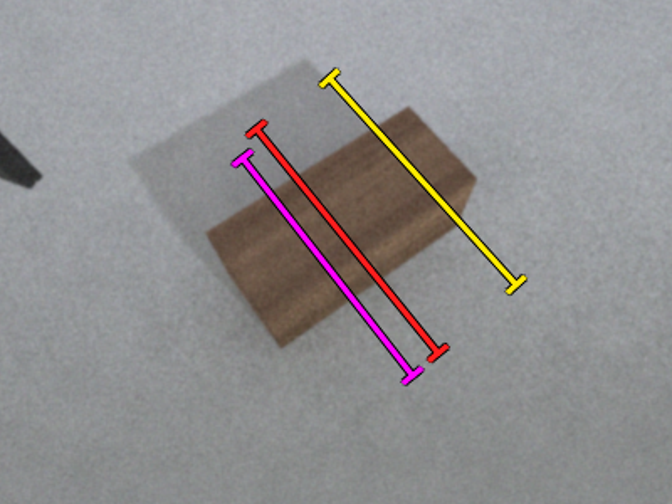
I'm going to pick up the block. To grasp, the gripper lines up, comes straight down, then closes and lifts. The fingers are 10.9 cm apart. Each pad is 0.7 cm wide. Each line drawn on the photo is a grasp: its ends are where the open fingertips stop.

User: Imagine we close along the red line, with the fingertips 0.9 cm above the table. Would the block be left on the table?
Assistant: No.
